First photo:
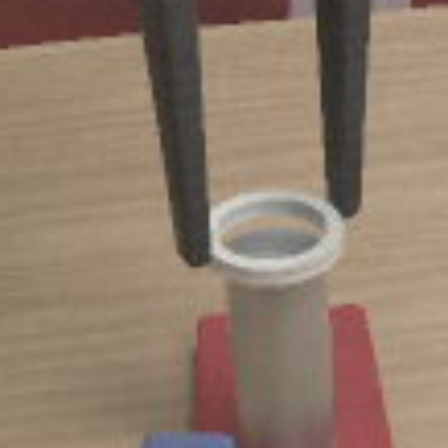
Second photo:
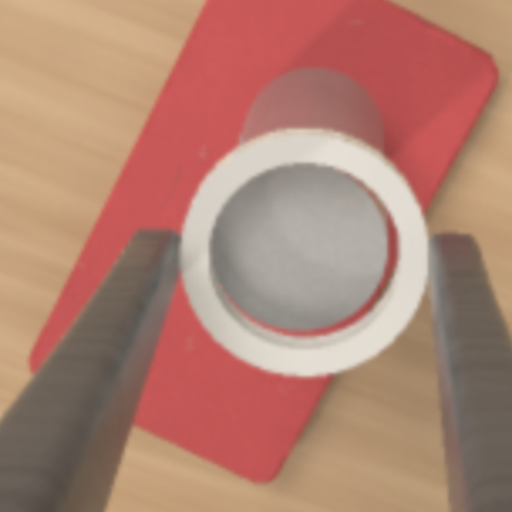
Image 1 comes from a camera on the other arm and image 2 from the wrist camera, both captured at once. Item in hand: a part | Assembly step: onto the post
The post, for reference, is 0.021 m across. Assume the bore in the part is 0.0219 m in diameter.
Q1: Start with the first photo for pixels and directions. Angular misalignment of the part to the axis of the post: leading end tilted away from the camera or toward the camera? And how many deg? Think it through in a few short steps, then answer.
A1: If it were straight, the part would be seen about 60° from end-on
It's seen about 56° from end-on
Its rear end leans 60 - 56 = 4° toward the camera, so its leading end points away from the camera
Final answer: away, 4 degrees
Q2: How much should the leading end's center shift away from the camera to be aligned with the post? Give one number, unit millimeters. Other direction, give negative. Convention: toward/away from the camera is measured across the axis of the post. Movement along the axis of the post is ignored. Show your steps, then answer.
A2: The first photo: leading end at [272, 245], post at [274, 252]
The second photo: leading end at [305, 247], post at [298, 247]
Let g be the gap along the axis, d the offset away from the first photo's camera, and s the offset to the right in the first photo
s ≈ -0.4 mm
In the first photo it looks 1.5 mm out along the axis: 0.86 g + 0.51 d = 1.5
In the second photo it looks -0.1 mm out along the axis: 0.34 g + 0.88 d - 0.32 s = -0.1
Solving: g = 2.5 mm, d = -1.2 mm
Final answer: 1.2
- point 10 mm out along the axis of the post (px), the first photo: [272, 208]
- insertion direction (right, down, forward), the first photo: [0.03, 0.89, 0.46]
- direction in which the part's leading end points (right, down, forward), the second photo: [-0.01, -0.21, 0.98]
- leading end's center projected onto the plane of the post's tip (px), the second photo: [306, 240]
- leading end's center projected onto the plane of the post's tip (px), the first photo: [273, 256]
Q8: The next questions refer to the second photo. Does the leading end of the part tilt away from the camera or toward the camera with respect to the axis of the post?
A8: away
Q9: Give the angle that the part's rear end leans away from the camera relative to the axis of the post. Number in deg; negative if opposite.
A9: -3
